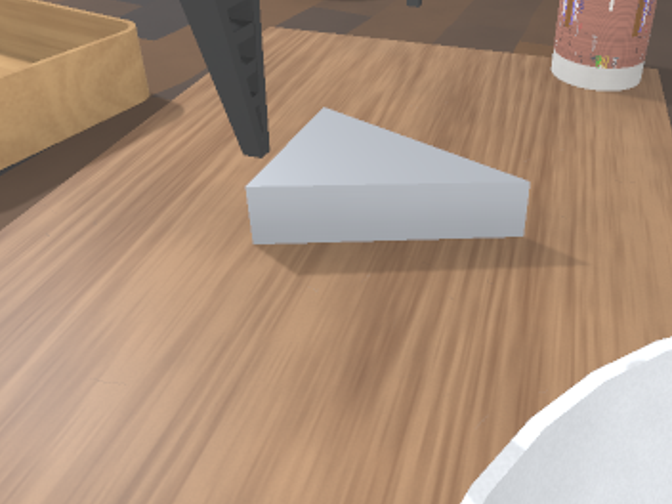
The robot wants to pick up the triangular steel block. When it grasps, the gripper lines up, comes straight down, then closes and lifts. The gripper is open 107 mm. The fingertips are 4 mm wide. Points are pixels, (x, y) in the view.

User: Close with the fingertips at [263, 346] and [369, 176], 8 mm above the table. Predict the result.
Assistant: A finger hits the triangular steel block on the way in.
